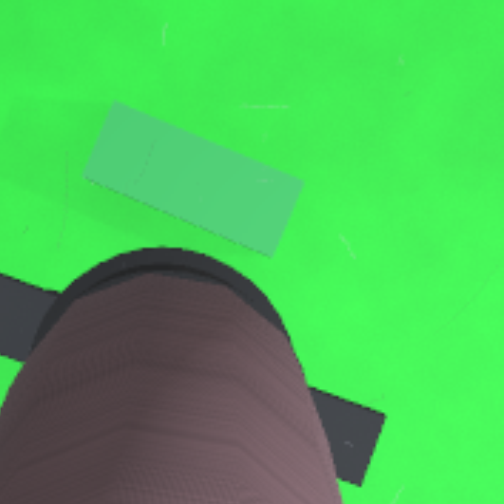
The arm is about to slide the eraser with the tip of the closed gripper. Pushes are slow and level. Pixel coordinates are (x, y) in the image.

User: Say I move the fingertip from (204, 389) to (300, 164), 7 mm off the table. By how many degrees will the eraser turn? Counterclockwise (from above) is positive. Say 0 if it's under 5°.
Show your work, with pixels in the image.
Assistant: In the image, it goes mostly up.
The center of mass is at (192, 179).
The push's line passes right of the center of mass.
Pushing up, right of the center of mass, turns it counterclockwise.
Answer: 52
